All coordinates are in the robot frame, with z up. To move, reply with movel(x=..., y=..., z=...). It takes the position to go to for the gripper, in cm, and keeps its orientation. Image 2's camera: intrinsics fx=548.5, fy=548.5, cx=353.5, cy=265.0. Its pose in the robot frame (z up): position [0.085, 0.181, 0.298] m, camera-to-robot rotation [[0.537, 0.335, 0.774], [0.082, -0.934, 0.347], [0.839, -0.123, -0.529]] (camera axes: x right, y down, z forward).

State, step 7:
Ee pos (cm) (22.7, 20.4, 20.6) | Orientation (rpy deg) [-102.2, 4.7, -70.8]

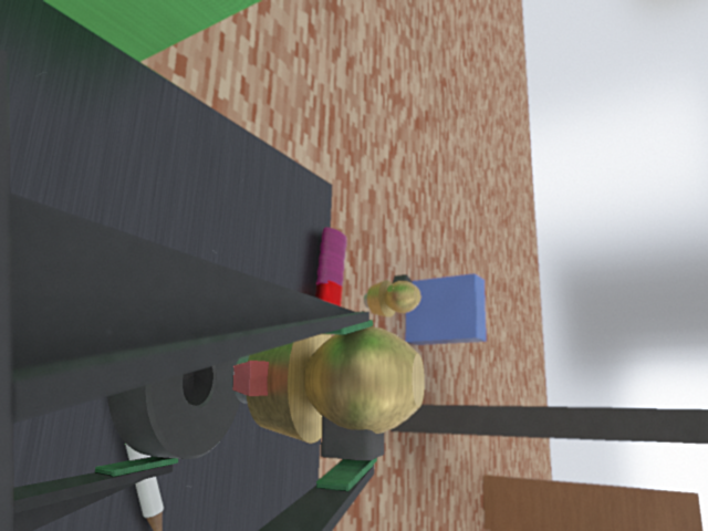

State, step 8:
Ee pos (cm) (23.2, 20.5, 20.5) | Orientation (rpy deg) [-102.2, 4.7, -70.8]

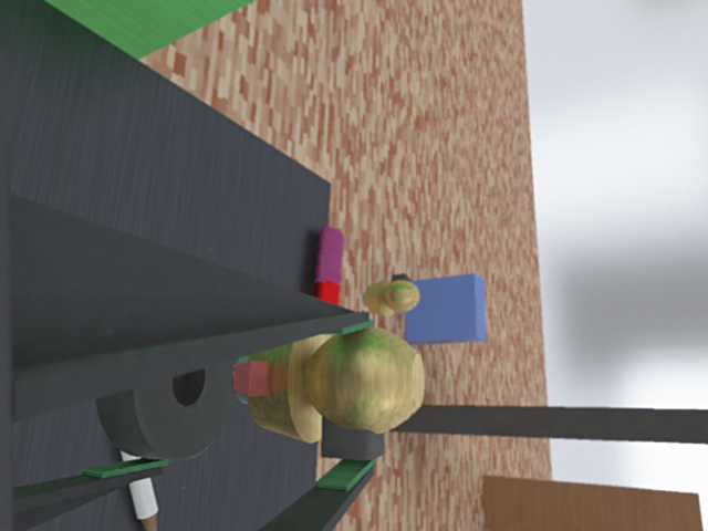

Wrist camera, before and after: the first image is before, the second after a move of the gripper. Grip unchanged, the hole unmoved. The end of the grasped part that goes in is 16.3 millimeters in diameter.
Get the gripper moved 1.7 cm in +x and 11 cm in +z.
movel(x=24.9, y=20.5, z=31.5)

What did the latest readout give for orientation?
[-102.2, 4.7, -70.8]

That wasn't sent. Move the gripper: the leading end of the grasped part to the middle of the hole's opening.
movel(x=22.5, y=20.4, z=18.7)

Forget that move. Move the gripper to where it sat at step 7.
movel(x=22.7, y=20.4, z=20.6)
